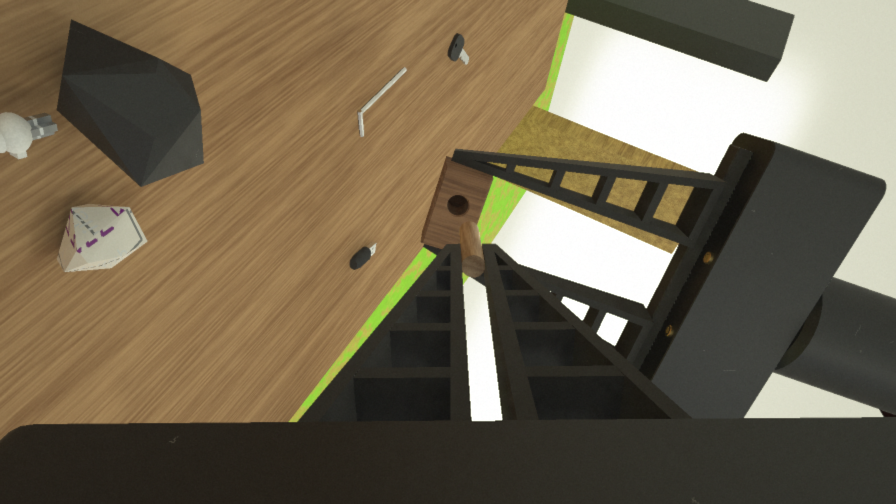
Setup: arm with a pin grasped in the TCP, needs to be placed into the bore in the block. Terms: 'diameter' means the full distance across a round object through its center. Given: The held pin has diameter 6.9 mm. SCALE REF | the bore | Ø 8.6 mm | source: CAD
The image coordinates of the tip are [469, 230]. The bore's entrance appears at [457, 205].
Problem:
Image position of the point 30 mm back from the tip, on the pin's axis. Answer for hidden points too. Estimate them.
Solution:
[472, 257]
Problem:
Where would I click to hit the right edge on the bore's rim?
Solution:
[468, 204]
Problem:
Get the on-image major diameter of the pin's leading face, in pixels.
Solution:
19 px
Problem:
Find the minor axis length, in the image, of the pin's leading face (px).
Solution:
18 px
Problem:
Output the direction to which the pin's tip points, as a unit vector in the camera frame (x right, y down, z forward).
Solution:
[0.00, -0.31, 0.95]
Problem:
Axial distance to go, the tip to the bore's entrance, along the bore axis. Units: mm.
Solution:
26.7 mm
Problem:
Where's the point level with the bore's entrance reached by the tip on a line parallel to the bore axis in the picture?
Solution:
[466, 209]
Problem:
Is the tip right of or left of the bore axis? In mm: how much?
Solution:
right, 3.6 mm
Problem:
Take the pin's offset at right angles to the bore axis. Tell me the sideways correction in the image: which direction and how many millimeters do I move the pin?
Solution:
Left, 3.6 mm
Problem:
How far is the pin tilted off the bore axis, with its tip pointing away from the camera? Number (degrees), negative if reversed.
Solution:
+3.2
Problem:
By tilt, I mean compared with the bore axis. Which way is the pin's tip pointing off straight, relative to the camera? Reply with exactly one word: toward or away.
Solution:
away
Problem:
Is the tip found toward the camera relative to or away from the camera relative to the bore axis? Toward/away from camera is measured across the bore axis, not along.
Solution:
away
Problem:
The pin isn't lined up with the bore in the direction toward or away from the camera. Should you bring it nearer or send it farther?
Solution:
Nearer
